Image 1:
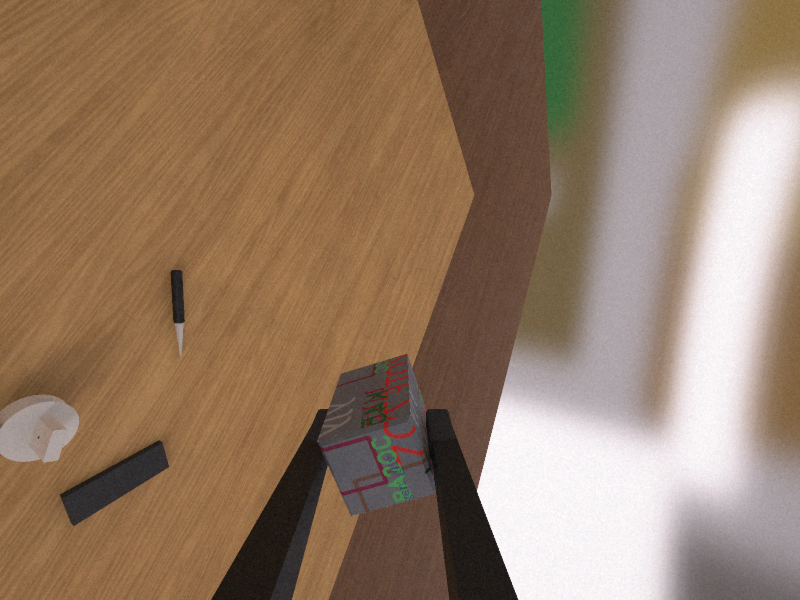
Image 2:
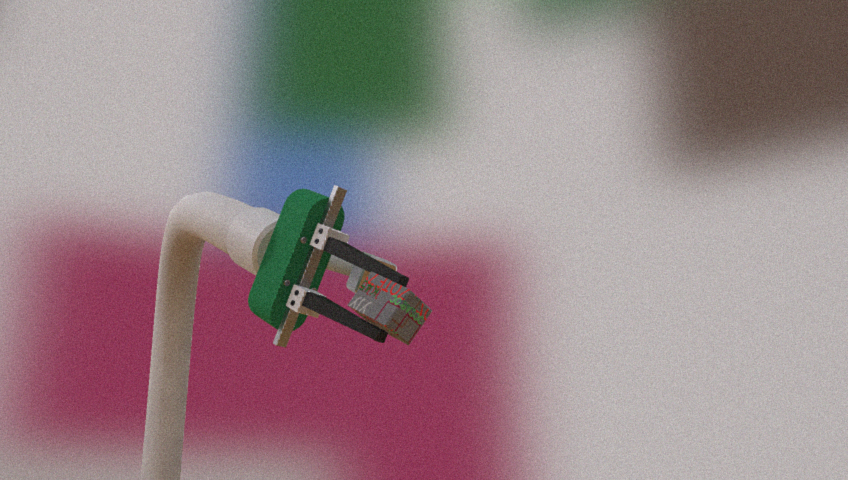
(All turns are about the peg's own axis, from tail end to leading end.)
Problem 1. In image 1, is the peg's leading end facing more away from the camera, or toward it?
Away
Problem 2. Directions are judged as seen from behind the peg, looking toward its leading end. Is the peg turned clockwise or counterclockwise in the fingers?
Counterclockwise
